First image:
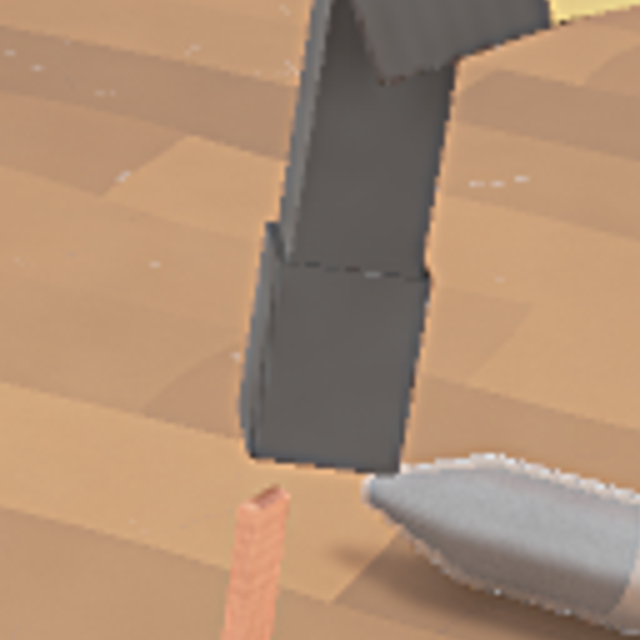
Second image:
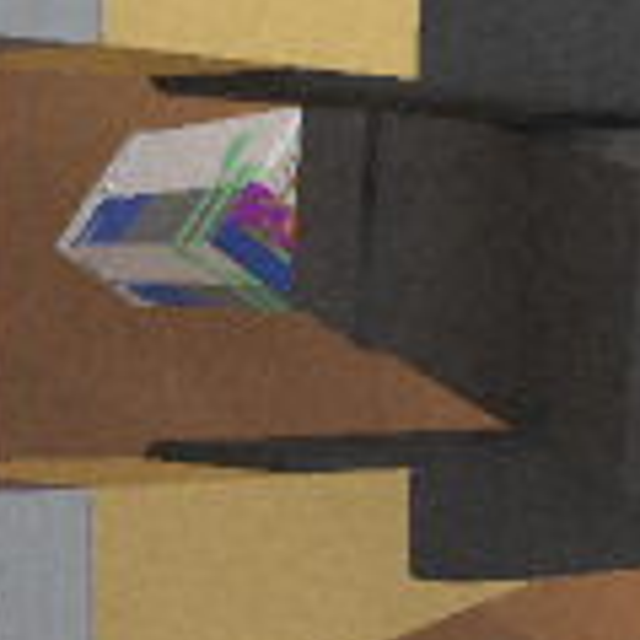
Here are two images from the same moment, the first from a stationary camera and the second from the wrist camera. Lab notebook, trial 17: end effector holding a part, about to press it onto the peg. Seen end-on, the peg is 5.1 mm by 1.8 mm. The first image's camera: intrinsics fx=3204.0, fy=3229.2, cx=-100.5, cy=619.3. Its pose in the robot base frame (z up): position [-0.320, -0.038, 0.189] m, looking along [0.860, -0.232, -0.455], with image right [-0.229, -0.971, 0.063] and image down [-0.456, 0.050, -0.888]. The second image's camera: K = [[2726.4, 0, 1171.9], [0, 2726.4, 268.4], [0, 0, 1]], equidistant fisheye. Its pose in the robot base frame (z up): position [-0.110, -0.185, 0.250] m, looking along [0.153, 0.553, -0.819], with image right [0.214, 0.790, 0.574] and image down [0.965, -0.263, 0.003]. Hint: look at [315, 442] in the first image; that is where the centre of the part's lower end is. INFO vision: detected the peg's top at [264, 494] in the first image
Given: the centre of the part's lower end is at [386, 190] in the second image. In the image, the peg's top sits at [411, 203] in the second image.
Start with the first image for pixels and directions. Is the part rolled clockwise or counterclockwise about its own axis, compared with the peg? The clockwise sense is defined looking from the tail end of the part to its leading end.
counterclockwise
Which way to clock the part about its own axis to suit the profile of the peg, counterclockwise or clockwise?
clockwise
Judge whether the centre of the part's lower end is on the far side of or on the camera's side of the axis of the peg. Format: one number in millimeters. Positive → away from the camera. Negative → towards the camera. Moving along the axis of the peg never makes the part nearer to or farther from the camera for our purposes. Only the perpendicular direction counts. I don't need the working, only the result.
-0.2
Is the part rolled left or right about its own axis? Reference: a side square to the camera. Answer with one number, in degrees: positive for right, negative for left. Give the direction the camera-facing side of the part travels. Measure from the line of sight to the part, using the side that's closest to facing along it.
7.0
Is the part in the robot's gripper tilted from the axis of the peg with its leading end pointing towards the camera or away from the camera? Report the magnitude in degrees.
towards, 7.9°
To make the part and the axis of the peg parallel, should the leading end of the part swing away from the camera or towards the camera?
away
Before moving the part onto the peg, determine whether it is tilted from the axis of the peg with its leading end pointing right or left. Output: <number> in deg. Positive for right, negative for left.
-1.9
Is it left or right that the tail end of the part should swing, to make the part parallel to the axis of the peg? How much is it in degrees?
left, 1.9°
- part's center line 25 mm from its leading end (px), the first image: [366, 133]
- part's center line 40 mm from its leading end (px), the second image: [602, 279]
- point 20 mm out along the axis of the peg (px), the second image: [522, 197]
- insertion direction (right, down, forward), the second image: [-0.57, 0.00, 0.82]
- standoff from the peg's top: 5.2 mm
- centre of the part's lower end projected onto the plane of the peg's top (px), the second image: [361, 192]
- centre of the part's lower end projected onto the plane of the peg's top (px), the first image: [307, 500]
